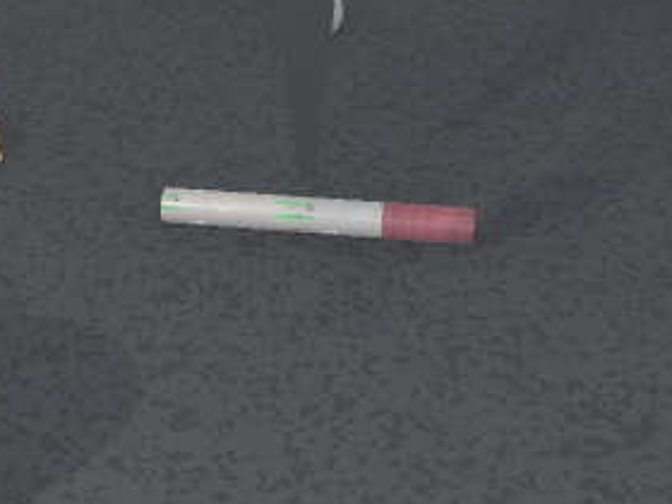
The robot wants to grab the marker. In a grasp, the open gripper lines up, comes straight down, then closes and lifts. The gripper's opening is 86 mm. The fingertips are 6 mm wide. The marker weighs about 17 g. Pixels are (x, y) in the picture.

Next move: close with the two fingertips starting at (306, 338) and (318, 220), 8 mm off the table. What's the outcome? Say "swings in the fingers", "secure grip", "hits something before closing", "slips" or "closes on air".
hits something before closing
